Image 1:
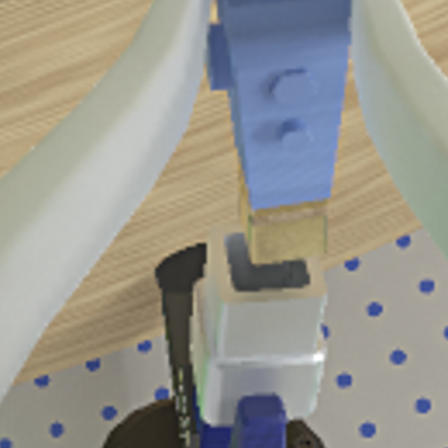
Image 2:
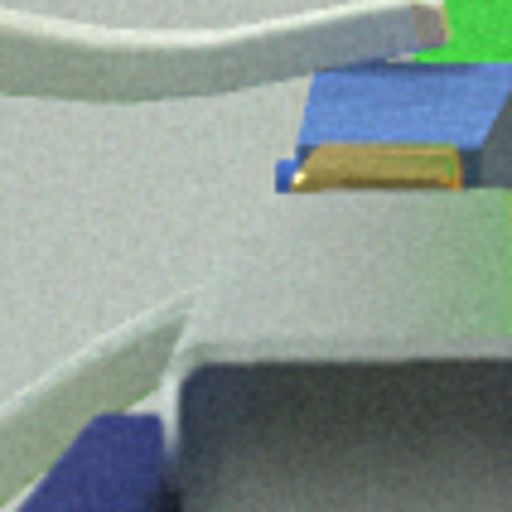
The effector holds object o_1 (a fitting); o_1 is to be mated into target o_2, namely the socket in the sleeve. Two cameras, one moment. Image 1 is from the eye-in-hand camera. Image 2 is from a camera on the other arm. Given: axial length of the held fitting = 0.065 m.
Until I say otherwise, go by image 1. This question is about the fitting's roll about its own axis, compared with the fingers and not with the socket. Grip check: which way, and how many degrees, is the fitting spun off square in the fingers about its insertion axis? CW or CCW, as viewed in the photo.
CCW 12°
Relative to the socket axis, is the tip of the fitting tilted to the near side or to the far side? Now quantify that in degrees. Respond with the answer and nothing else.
0°
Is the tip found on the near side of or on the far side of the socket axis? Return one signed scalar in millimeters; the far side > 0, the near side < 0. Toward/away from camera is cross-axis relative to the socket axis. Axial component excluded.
-1
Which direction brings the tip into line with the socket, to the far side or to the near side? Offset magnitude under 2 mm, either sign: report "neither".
neither
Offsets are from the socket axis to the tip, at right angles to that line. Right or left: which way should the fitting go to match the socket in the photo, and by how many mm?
Left, 2 mm
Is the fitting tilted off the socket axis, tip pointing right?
Yes
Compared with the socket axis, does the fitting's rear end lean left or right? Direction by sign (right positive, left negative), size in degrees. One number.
-6
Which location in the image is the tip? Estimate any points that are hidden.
[282, 234]
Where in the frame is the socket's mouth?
[266, 260]
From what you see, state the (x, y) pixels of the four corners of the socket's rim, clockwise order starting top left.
[222, 234], [297, 229], [312, 286], [233, 292]
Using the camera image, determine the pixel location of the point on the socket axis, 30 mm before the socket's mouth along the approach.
[286, 102]
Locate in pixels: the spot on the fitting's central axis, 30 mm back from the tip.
[279, 61]
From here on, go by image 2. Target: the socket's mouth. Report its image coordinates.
[396, 313]
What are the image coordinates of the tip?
[372, 256]
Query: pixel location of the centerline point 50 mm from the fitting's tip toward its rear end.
[425, 137]
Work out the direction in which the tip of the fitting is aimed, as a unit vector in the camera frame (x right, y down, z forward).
[-0.02, 0.30, -0.95]
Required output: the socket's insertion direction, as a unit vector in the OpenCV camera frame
[0.00, 0.39, -0.92]
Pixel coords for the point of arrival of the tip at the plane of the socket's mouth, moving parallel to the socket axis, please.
[365, 293]
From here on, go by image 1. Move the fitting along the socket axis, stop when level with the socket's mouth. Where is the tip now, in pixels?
[277, 269]
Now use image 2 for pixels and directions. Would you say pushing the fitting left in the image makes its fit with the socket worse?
Yes
